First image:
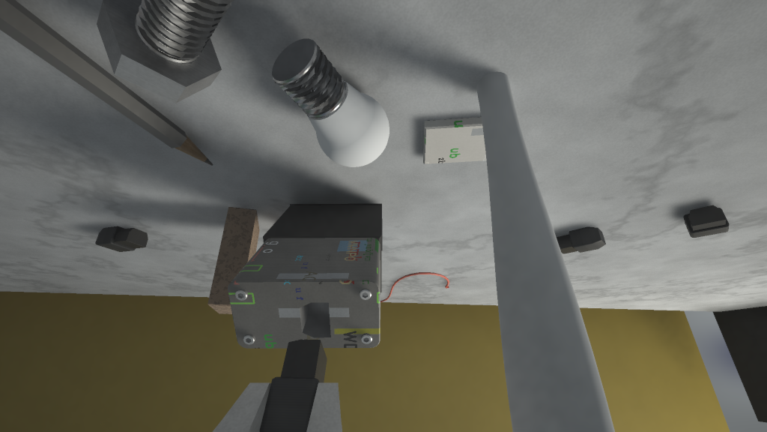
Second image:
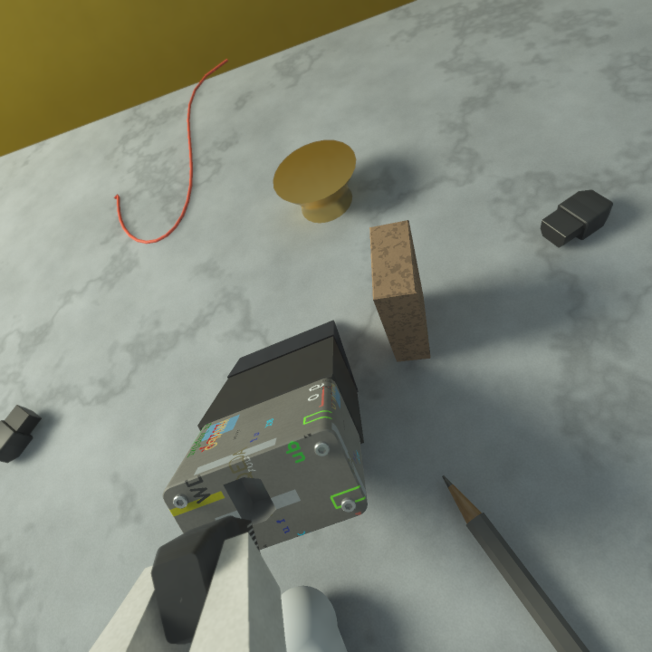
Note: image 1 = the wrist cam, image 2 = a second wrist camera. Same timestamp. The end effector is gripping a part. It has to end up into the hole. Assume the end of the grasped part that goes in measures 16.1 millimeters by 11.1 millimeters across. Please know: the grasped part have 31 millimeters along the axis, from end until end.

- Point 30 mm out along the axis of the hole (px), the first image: (296, 383)
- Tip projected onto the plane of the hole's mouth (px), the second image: (250, 505)
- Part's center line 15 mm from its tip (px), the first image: (299, 397)
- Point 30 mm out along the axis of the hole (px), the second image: (228, 581)
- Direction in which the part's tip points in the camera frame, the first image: [0.03, -0.72, 0.69]
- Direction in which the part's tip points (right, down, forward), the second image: [0.16, 0.19, 0.97]
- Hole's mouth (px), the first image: (315, 320)

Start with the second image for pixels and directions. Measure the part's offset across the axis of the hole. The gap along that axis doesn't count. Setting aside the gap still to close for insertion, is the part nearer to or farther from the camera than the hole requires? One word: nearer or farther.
farther
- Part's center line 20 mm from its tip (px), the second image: (206, 576)

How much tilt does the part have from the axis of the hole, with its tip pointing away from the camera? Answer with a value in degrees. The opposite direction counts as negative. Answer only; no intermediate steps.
23

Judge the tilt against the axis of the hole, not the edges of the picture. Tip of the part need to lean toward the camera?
Yes

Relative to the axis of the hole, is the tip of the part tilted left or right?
Right
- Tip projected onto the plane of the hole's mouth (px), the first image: (317, 316)
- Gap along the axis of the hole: 17 mm
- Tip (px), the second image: (238, 548)
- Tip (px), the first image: (308, 348)
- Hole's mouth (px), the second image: (251, 500)
